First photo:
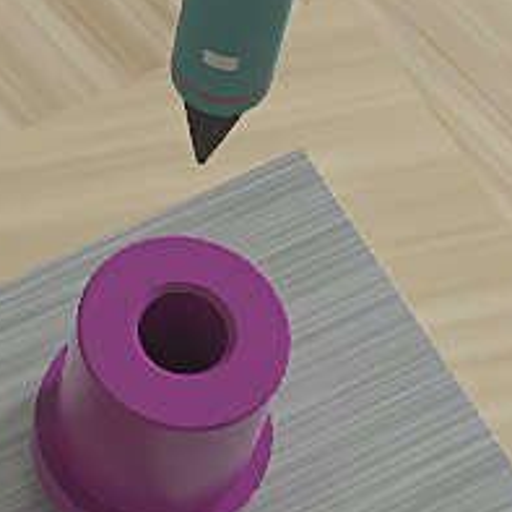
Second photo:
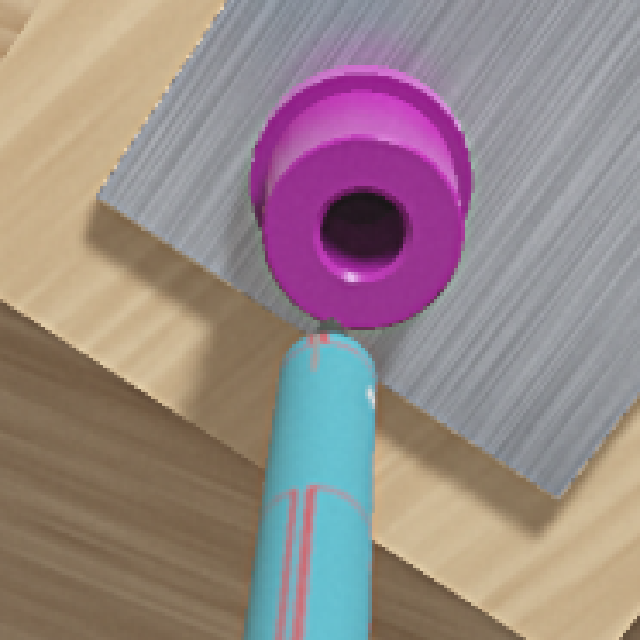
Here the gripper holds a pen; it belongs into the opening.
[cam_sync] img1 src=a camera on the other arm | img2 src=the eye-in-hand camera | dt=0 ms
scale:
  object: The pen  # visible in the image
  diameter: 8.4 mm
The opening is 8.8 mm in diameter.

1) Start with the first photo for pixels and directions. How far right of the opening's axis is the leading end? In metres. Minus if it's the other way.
-0.003
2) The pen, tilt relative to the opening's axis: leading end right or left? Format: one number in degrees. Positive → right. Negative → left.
2
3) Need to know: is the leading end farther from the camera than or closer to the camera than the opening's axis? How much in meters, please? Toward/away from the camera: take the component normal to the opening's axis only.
0.000 m
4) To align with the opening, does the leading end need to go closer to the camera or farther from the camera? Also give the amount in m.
0.000 m
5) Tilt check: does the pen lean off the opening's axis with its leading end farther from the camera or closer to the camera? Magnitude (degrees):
2° farther
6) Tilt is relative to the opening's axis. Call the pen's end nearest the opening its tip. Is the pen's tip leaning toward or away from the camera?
It's leaning away from the camera.
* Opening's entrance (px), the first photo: [184, 329]
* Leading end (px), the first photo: [200, 160]
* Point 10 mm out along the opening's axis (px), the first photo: [198, 284]
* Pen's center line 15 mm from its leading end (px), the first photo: [220, 75]
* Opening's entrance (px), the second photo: [362, 234]
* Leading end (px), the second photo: [332, 321]
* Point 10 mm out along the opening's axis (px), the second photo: [363, 259]
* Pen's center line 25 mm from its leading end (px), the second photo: [324, 417]
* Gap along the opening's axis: 0.031 m
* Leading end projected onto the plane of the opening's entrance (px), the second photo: [332, 235]
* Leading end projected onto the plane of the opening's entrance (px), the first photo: [154, 316]
